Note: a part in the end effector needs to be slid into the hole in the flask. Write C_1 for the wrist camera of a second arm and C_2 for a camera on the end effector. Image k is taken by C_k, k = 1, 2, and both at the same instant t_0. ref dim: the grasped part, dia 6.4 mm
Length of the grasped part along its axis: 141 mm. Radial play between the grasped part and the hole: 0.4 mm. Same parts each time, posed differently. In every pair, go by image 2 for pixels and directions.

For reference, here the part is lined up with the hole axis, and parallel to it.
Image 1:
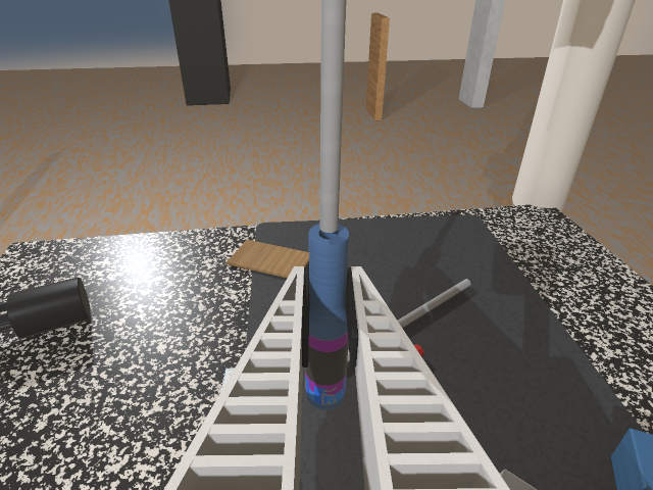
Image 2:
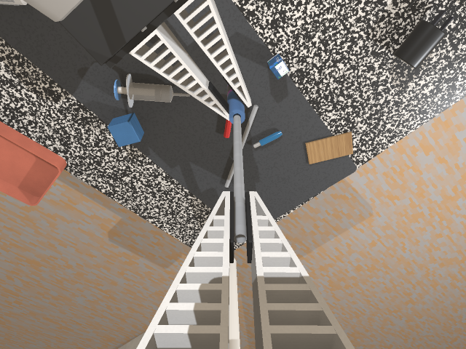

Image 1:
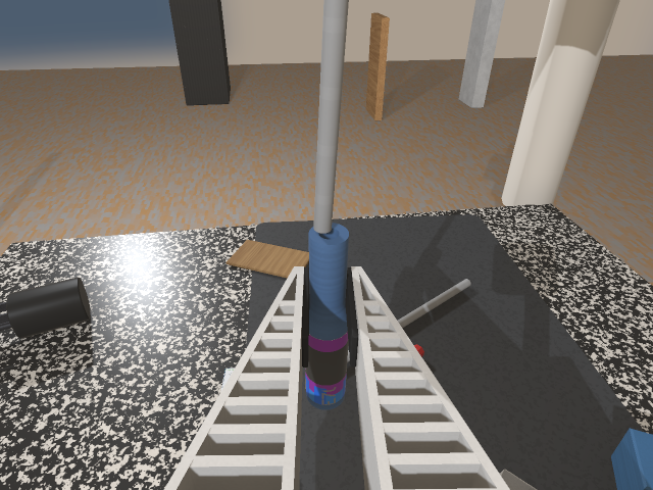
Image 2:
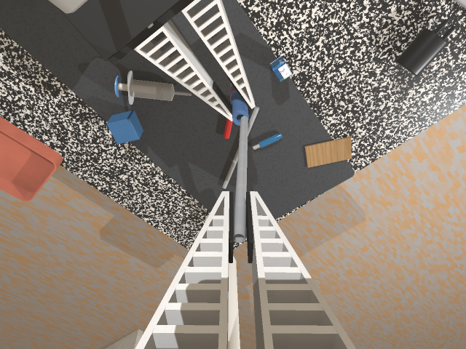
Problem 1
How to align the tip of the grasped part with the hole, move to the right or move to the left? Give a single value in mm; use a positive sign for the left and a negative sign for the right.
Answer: +3.1
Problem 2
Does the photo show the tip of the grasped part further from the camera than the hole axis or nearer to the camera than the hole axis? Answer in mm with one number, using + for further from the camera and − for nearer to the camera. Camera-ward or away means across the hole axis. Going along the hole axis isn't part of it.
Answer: +1.1
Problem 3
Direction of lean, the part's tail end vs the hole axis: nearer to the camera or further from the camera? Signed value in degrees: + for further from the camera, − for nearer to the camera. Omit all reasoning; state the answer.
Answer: 0
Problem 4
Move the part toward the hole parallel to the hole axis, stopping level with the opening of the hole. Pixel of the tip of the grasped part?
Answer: (244, 119)
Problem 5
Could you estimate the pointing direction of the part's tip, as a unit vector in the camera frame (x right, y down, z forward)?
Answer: [0.05, -0.55, 0.83]
